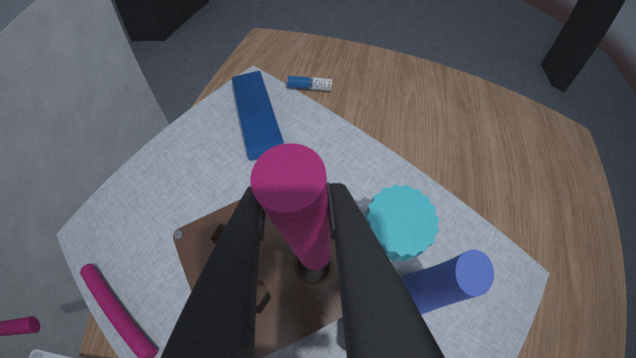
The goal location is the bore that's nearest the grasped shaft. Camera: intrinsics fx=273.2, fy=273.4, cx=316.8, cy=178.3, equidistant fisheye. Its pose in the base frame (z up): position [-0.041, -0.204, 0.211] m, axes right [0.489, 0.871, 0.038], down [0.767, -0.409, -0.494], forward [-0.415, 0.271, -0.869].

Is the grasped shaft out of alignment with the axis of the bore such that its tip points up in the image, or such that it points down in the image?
Up

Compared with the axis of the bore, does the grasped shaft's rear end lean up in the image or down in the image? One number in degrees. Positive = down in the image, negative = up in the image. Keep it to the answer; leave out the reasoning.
4

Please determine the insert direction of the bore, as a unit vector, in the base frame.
[0.00, 0.00, -1.00]

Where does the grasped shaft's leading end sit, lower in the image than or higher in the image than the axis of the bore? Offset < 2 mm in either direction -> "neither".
neither

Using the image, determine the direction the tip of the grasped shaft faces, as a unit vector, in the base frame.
[-0.01, 0.11, -0.99]

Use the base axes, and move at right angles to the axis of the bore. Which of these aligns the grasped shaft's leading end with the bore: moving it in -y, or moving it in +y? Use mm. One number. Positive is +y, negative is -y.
0

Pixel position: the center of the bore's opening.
(313, 265)

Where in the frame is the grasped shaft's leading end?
(314, 254)

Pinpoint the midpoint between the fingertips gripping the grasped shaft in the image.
(296, 188)

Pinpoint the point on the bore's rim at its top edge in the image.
(313, 248)

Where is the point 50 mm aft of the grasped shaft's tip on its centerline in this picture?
(307, 232)

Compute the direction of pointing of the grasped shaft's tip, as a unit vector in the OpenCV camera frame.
[0.05, 0.44, 0.90]

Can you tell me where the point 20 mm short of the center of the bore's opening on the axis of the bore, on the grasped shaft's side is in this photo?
(314, 258)

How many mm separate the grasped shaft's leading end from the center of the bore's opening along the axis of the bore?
Unclear when looking along the axis: probably 11 to 31 mm. A side view would settle it.

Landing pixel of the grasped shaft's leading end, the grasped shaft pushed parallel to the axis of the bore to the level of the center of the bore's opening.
(313, 263)

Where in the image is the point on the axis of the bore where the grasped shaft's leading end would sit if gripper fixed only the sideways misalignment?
(314, 256)
